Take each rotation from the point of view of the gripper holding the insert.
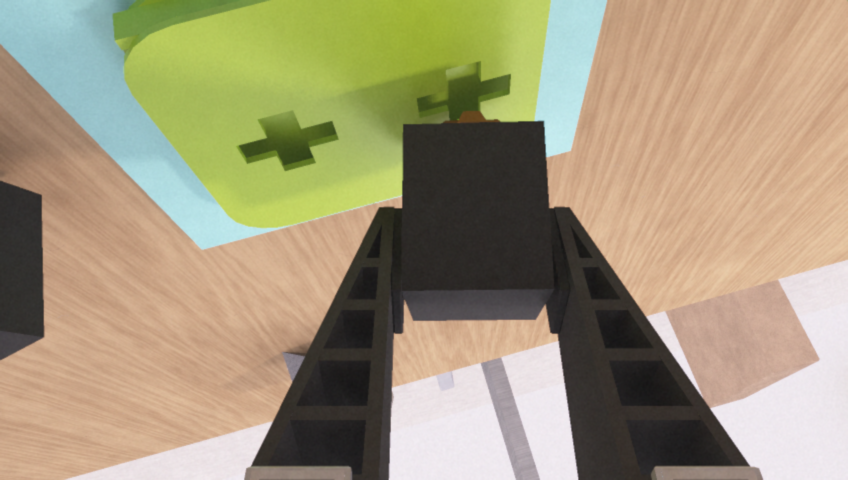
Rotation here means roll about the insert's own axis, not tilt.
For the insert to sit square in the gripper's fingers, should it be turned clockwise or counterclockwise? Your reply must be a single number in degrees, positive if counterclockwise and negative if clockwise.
-3
